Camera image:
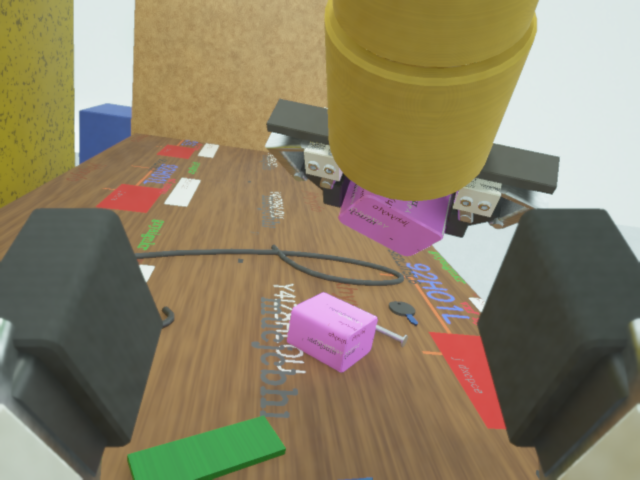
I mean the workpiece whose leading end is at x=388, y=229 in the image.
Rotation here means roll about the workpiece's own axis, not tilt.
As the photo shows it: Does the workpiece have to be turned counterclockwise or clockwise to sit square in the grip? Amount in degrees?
29° counterclockwise
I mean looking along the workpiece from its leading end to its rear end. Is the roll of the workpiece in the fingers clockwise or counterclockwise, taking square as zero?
Clockwise
